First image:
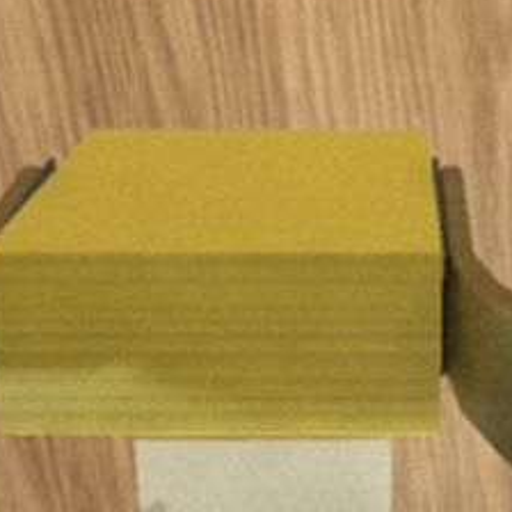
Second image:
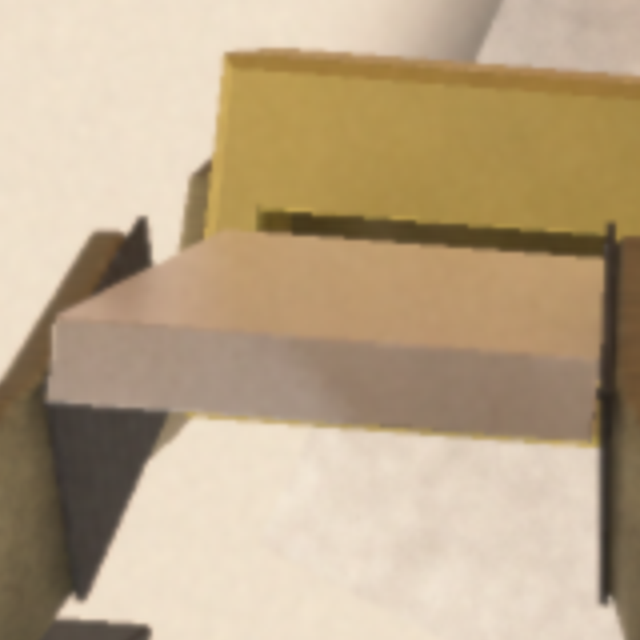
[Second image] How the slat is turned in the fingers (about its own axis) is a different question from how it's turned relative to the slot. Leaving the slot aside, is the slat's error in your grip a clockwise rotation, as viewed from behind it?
Yes
